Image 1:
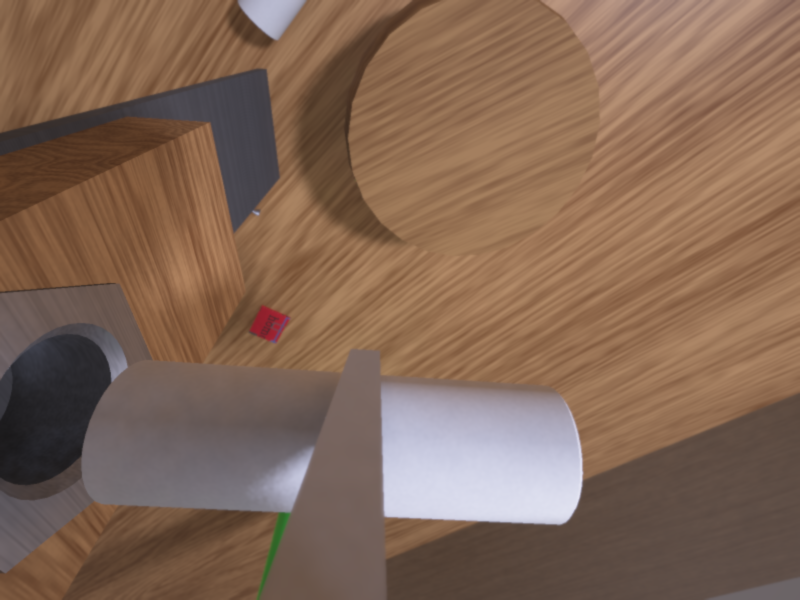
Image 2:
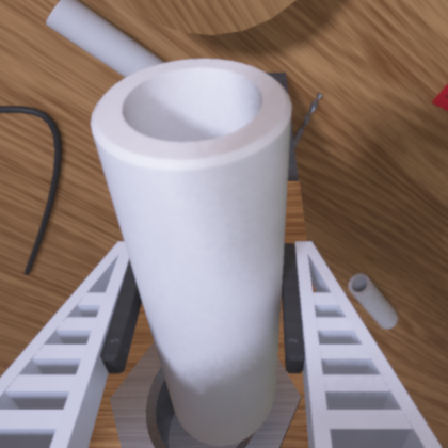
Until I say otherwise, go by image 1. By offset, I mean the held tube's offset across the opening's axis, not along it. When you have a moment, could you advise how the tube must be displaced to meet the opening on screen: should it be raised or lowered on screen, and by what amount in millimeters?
Raised, 3.0 mm

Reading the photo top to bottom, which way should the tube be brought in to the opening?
Toward the top

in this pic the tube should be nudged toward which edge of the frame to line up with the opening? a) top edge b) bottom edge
a

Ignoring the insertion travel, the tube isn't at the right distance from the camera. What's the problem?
It's too far from the camera.

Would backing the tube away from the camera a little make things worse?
Yes

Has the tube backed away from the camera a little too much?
Yes
